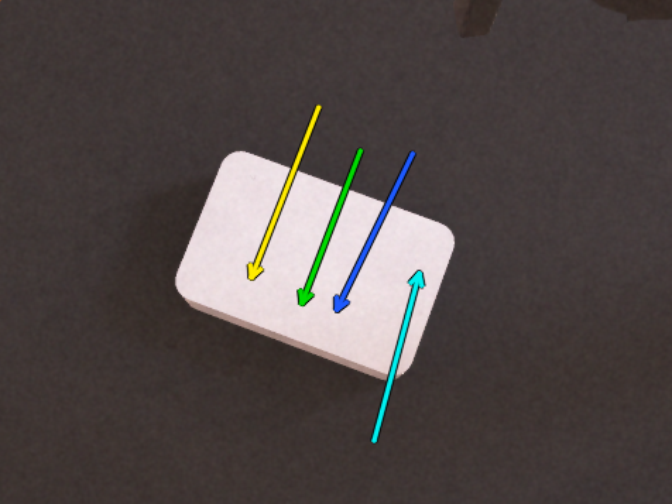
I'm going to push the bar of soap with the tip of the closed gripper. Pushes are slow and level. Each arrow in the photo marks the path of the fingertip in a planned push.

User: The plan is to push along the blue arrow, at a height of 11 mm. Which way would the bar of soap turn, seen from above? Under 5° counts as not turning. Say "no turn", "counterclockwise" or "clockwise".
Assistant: clockwise

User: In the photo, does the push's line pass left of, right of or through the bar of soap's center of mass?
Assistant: Right of it

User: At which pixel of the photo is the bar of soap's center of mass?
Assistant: (315, 267)

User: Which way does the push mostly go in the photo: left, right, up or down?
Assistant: down

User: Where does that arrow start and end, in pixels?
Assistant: From (412, 153) to (336, 309)
